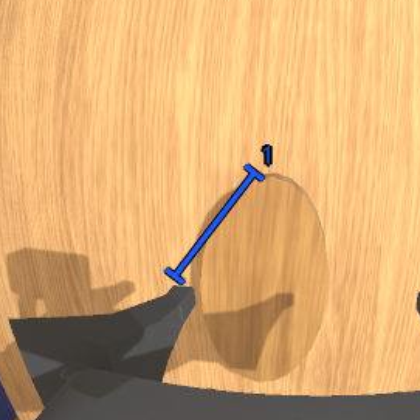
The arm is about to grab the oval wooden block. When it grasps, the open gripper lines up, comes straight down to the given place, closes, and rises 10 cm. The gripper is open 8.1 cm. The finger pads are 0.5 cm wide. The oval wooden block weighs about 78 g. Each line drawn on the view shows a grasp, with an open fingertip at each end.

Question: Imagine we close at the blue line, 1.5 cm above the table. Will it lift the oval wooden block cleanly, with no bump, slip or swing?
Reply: No.
